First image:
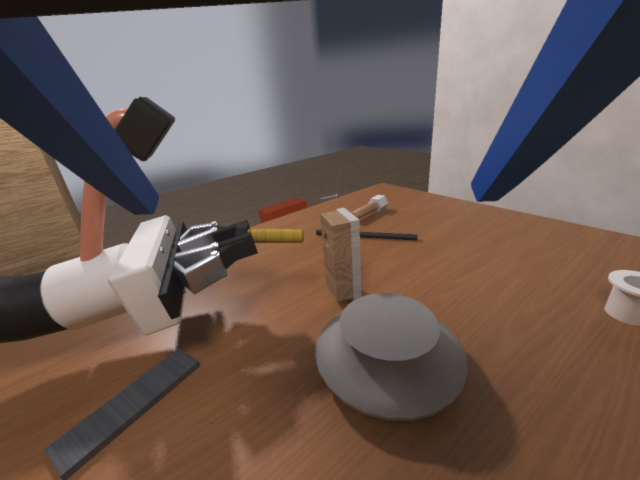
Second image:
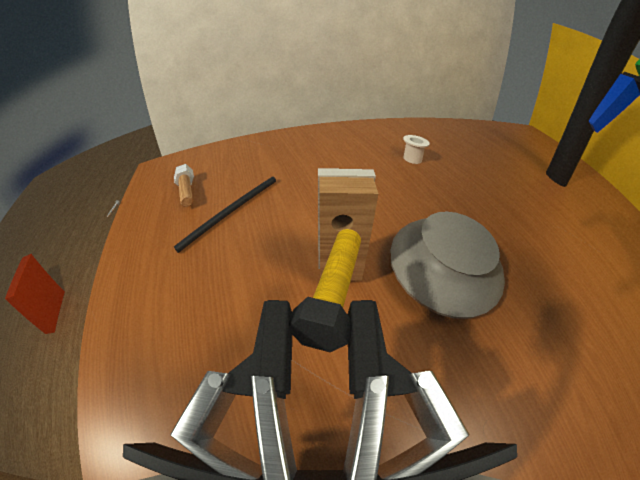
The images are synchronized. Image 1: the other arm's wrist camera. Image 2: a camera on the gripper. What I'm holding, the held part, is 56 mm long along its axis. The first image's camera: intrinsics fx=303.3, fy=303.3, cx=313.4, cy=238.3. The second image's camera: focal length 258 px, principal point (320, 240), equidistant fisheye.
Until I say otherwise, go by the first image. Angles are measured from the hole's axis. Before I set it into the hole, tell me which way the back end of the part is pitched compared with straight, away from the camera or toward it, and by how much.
Away from the camera by 12°

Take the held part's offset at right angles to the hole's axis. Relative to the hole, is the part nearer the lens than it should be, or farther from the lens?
Nearer

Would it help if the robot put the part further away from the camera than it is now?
Yes

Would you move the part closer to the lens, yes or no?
No

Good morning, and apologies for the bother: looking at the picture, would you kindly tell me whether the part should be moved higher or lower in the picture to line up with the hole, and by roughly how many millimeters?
Lower, by 8 mm

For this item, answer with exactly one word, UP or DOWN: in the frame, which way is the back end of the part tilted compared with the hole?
UP

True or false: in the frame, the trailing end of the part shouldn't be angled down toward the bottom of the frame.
False
